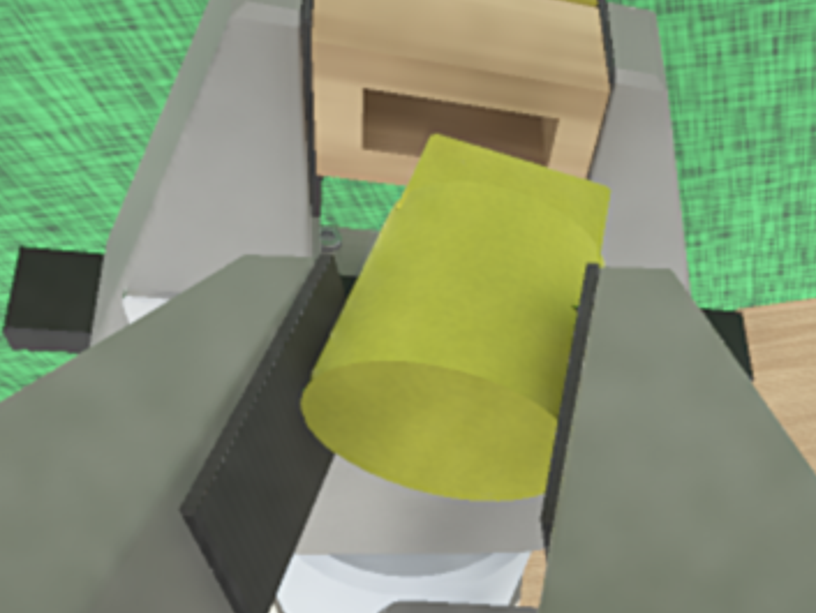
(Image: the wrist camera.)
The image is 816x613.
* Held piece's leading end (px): [518, 188]
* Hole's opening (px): [460, 134]
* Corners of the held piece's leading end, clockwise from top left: [437, 134], [607, 186], [593, 238], [430, 191]
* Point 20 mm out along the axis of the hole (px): [465, 263]
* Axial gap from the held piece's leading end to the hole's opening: 7.8 mm
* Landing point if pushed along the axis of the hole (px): [515, 141]

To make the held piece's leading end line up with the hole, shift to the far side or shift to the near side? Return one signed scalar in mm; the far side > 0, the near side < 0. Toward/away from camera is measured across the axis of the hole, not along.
-1.0

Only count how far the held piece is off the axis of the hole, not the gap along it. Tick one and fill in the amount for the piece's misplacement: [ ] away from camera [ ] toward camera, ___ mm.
Away from camera, 1.0 mm

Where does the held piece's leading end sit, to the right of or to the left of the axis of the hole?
Right

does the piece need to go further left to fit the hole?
yes

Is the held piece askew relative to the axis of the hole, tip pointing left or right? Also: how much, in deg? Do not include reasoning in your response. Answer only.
11° right

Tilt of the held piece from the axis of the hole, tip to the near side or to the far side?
Far side

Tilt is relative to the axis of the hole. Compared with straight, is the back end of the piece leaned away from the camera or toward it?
Toward the camera

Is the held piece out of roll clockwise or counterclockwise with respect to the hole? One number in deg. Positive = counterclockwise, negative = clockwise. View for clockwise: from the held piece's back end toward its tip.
-1

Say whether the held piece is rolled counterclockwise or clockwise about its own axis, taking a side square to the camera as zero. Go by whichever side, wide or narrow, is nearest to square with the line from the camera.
Counterclockwise

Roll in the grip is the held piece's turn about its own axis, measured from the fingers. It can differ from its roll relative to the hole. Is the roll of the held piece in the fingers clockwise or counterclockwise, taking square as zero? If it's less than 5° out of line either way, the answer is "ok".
Clockwise
